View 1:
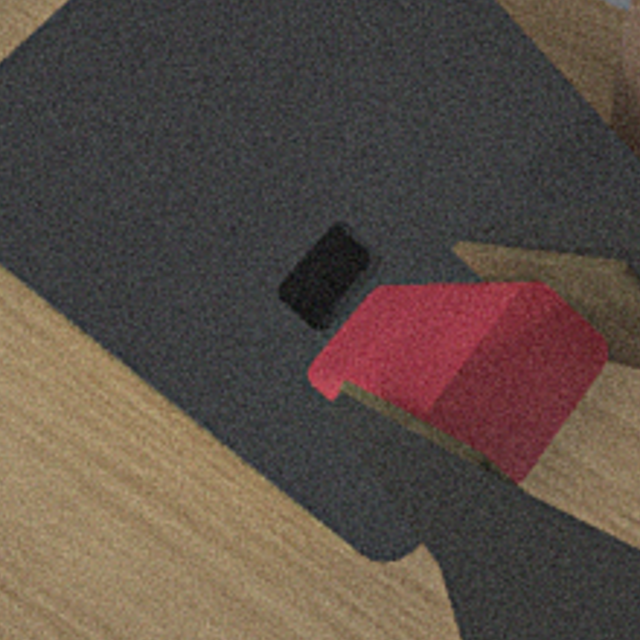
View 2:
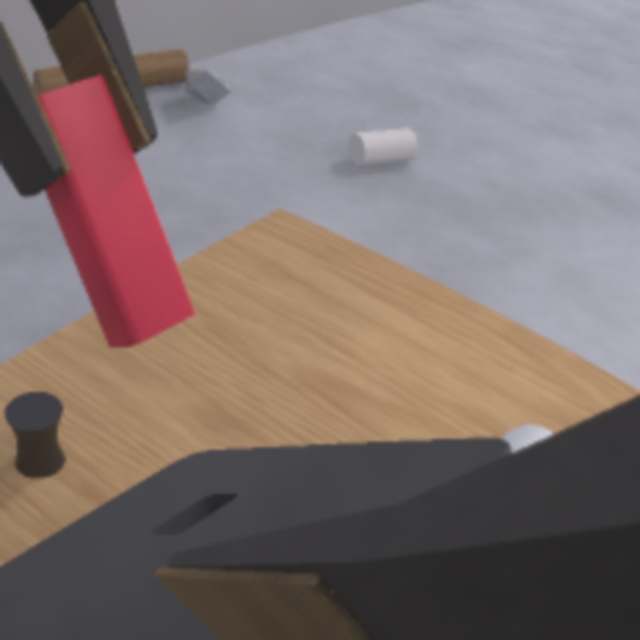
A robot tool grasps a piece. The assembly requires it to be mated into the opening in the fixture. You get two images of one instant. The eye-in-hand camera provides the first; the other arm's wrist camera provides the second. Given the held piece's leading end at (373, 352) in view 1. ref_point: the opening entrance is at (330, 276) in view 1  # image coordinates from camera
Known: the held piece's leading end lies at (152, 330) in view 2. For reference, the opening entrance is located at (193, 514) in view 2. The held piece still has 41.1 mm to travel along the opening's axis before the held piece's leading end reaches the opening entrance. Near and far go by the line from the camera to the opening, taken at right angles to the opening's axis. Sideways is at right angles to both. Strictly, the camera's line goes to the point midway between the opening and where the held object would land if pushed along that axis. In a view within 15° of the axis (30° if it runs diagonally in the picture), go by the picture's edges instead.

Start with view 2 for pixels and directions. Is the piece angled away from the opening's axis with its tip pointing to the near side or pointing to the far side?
Far side

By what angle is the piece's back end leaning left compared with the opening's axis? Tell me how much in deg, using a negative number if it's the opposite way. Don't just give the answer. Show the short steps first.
Tip at (152, 330)
50 mm back along its center line: (68, 122)
If it were straight, that would be at (61, 128)
The difference has a component of 8.2 px right
At about 4.61 px/mm, that's 8.2 / 4.61 = 1.8 mm
Its back end leans asin(1.8 / 50) = 2° that way, so its tip points left
Answer: -2

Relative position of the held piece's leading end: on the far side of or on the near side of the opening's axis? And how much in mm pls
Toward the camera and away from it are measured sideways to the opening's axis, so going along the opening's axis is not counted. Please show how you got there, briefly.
View 2: tip at (152, 330), opening at (193, 514)
View 1: tip at (373, 352), opening at (330, 276)
Let g be the gap along the axis, d the offset away from view 2's camera, and s the offset to the right in view 2
s ≈ 8.1 mm
In view 2 it looks 41.3 mm out along the axis: 0.96 g + 0.28 d - 0.01 s = 41.3
In view 1 it looks 9.9 mm across the axis (down is positive): 0.84 d + 0.54 s = 9.9
Solving: g = 41.2 mm, d = 6.6 mm
Answer: 6.6 mm to the far side
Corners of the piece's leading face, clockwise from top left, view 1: (382, 278), (440, 330), (363, 428), (301, 375)
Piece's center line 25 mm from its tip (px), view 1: (424, 362)
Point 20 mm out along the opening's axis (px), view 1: (364, 284)
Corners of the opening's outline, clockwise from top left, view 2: (146, 533), (209, 493), (242, 494), (176, 536)
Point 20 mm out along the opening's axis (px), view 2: (158, 434)
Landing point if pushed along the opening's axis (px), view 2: (223, 492)
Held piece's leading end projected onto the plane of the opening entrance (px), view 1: (301, 322)

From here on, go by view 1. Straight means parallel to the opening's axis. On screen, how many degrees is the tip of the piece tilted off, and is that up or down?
3°, down

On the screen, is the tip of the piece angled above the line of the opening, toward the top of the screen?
No
